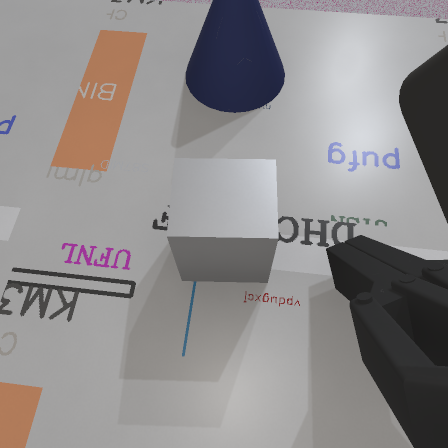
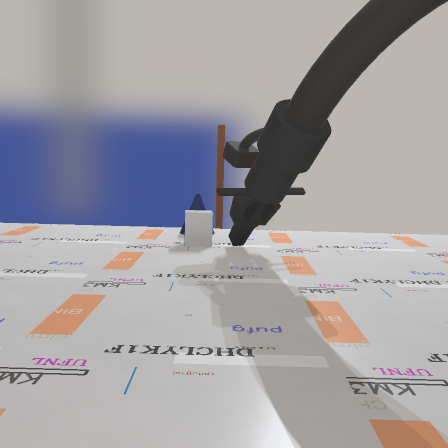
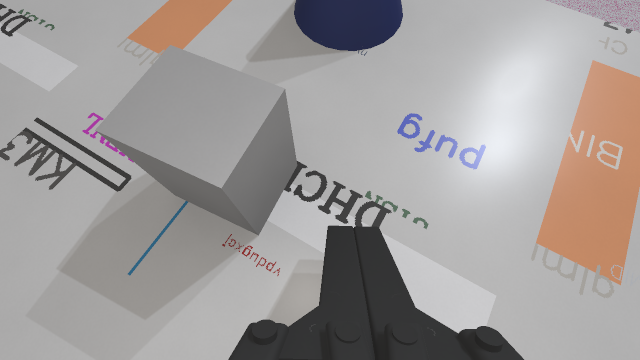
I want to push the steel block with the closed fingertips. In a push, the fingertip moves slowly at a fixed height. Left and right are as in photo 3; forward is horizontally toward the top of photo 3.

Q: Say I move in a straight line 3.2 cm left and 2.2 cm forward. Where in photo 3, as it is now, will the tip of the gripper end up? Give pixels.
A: (262, 192)

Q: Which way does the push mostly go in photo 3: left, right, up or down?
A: left

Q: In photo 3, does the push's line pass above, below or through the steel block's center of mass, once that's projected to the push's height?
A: Through it

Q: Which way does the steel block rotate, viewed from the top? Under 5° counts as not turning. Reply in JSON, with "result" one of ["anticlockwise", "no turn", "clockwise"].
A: {"result": "no turn"}

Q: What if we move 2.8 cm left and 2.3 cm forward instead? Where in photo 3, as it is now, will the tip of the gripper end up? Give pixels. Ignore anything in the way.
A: (273, 190)

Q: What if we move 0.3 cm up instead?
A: (352, 250)
